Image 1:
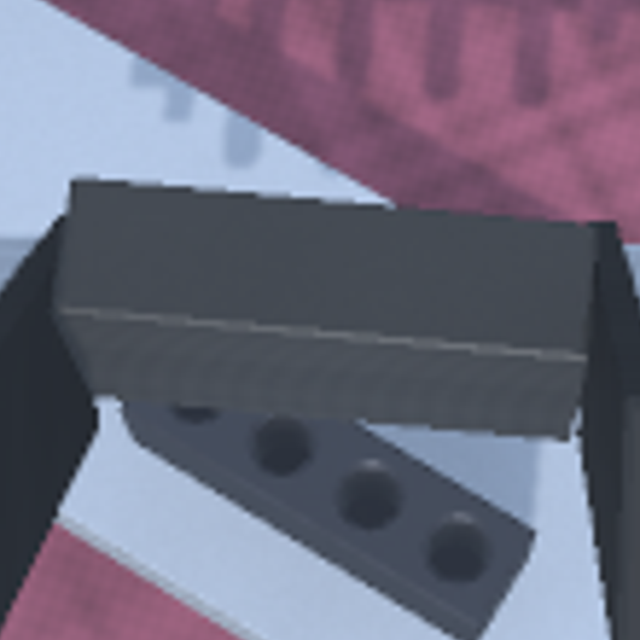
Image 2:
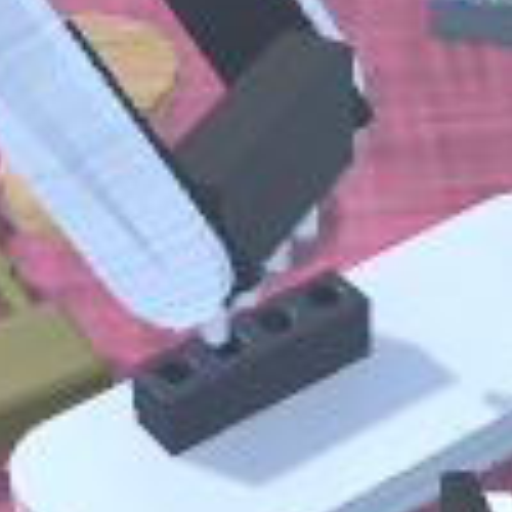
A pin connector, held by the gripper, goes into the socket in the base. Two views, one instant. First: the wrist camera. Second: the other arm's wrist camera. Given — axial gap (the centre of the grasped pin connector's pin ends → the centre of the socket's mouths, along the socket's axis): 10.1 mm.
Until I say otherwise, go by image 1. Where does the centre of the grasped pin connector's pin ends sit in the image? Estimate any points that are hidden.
(344, 397)

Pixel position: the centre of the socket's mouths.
(326, 468)

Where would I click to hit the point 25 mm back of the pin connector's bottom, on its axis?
(327, 277)

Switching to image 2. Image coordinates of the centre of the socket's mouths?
(251, 330)

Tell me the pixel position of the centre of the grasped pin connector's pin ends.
(262, 282)

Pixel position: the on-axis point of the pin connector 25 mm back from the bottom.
(255, 117)

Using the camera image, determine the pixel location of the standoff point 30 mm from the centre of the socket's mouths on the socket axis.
(238, 142)

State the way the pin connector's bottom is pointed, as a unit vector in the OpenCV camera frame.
[0.03, 0.72, 0.69]

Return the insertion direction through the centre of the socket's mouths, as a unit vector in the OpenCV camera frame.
[0.05, 0.71, 0.70]

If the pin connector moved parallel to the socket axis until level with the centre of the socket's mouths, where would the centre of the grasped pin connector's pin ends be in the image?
(266, 342)

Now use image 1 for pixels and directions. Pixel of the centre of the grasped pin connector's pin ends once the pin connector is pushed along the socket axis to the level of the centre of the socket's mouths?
(347, 434)

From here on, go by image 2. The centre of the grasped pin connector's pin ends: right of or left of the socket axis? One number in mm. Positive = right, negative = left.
1.8

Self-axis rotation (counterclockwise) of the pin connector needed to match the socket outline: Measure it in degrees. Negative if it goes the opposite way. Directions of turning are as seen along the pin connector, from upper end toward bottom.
-26

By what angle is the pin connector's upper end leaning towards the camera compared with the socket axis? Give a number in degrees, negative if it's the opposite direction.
-1

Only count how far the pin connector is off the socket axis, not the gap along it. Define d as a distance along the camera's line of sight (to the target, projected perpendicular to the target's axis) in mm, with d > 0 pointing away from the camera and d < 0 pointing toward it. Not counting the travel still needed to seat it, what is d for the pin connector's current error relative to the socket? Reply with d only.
-2.6

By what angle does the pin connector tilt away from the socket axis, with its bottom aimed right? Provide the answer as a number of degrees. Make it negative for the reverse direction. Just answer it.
-1

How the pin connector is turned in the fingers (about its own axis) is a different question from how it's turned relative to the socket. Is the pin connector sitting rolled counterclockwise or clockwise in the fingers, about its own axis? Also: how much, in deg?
clockwise, 5°

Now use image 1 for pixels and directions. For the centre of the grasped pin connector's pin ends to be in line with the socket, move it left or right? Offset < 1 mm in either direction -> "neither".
left

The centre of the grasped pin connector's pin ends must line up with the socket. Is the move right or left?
left
